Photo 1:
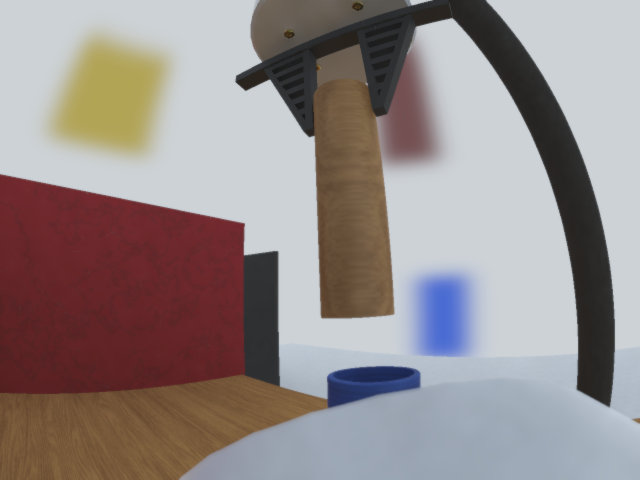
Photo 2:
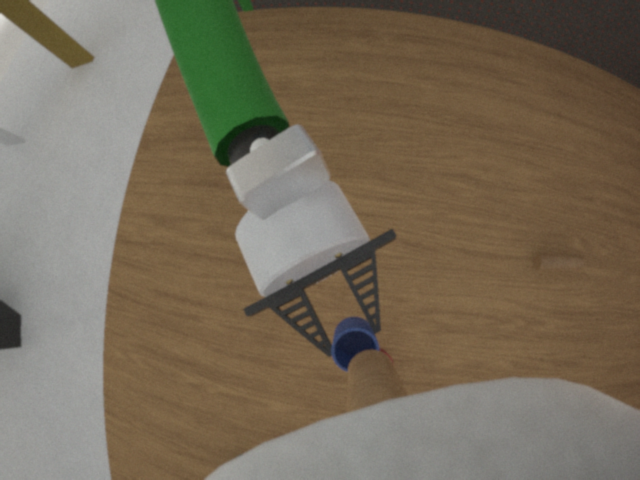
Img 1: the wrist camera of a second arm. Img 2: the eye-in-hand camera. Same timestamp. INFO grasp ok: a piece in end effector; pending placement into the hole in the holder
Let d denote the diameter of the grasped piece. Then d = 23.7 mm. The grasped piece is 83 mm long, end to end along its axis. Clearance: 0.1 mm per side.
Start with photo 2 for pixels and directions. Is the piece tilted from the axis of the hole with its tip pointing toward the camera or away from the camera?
Away

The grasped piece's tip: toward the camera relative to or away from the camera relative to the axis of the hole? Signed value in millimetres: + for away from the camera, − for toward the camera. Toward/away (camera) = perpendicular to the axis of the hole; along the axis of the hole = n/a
7.4

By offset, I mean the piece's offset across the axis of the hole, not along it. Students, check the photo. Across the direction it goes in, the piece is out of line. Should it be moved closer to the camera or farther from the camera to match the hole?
Closer
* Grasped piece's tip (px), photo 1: (357, 316)
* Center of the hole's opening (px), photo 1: (373, 373)
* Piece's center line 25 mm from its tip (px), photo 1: (353, 240)
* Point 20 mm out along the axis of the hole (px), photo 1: (372, 306)
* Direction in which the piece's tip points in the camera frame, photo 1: [0.04, 0.98, -0.21]
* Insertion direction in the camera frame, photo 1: [0.02, 0.97, -0.24]
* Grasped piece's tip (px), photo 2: (370, 371)
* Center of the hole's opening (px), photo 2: (355, 351)
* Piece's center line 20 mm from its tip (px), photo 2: (373, 384)
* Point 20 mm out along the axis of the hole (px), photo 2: (356, 362)
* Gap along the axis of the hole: 17.4 mm
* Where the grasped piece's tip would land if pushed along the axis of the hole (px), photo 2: (368, 361)
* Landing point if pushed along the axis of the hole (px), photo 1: (359, 369)

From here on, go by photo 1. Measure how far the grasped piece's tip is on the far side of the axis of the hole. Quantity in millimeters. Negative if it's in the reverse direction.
8.6

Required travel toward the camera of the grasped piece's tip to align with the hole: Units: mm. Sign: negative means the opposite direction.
8.6
